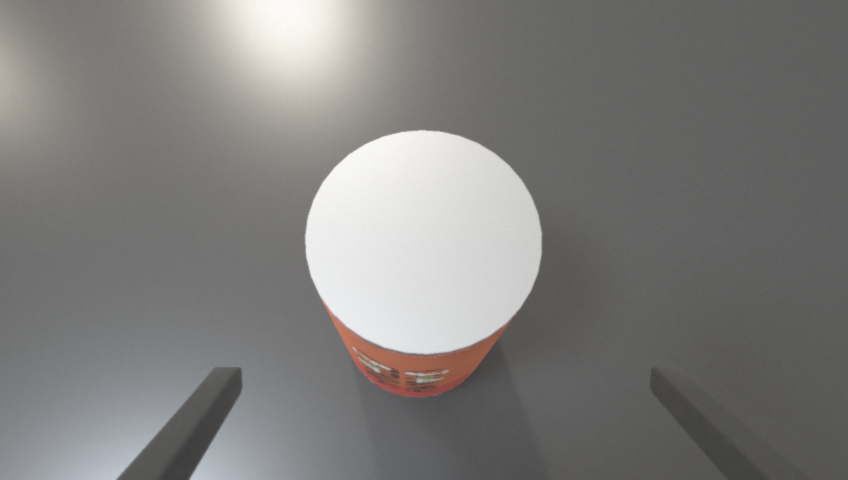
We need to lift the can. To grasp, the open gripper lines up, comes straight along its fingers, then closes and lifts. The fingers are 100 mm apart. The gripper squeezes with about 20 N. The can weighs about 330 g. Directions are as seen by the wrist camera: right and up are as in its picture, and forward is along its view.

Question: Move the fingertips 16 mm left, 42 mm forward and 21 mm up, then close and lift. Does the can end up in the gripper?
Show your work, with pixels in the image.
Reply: Open fingertips: [228, 280] and [551, 281]
Their height above the table: 98 mm
Way in: clear.
The fingers overlap it by 29 mm from their tips.
Width at the pads: 65 mm
Once gripped, the pads press on it about 10° from head-on.
Weight: about 330 g
Center of mass: [419, 290]
The pads can hold that.
Answer: Yes

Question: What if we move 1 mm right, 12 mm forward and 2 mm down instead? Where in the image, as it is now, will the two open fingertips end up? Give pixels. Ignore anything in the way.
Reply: [257, 377] and [636, 377]

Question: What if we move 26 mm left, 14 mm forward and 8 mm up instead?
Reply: [159, 337] and [535, 337]

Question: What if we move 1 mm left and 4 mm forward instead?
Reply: [240, 373] and [639, 373]

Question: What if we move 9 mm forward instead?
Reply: [251, 371] and [638, 370]
